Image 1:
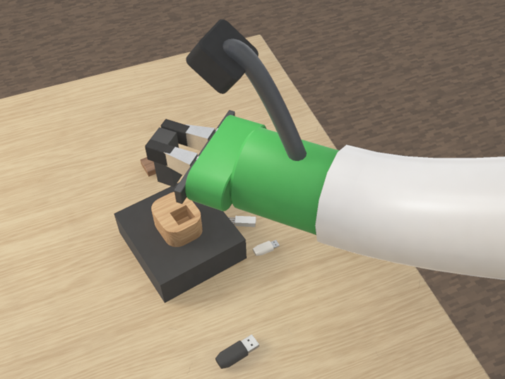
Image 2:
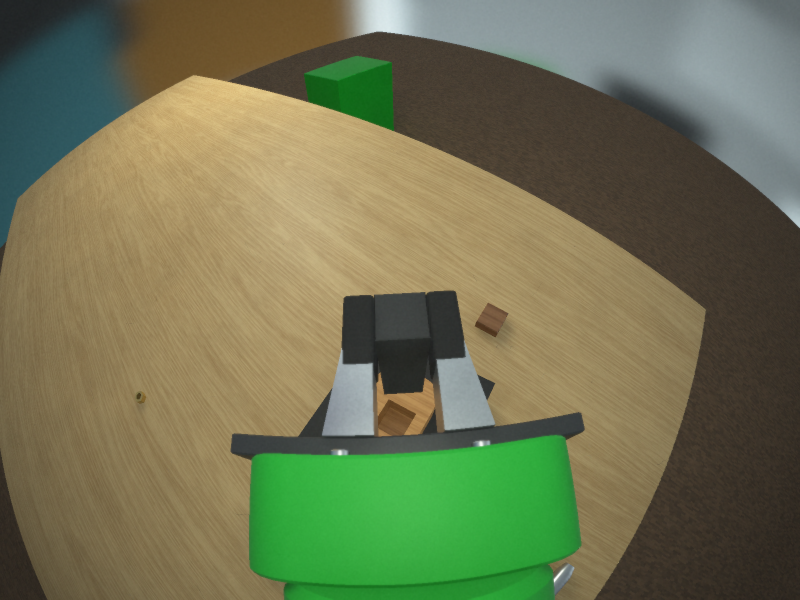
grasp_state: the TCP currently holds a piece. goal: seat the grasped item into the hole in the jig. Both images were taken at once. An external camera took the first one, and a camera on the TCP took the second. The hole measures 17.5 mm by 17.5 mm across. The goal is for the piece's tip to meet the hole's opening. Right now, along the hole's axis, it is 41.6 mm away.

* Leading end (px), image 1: (170, 178)
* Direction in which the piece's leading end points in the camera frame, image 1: [0.01, 0.65, 0.76]
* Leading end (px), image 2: (402, 375)
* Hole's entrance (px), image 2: (394, 419)
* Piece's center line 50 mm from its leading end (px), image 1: (163, 137)

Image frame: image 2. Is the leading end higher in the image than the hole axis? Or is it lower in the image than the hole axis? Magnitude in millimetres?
Higher, 10.0 mm

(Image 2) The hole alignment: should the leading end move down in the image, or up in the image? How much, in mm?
Down, 10.0 mm

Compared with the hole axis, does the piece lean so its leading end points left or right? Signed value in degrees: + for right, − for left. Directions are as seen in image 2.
0
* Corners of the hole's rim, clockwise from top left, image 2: (388, 399), (416, 413), (400, 440), (372, 425)
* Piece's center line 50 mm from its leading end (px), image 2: (401, 318)
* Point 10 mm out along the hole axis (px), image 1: (181, 208)

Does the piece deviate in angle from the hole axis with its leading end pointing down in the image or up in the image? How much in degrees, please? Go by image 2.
0 deg

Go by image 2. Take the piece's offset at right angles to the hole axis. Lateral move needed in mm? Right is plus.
-4.6 mm

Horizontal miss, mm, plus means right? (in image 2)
4.6 mm

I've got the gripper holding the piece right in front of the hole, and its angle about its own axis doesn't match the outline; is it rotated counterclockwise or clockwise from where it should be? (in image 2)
It's rotated 33° counterclockwise from where it should be.

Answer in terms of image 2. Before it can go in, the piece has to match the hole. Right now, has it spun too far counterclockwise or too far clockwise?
counterclockwise
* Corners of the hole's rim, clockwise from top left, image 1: (169, 212), (186, 204), (195, 217), (178, 225)
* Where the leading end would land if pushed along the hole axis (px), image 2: (402, 402)
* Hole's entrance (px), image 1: (182, 214)
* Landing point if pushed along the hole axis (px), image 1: (175, 207)
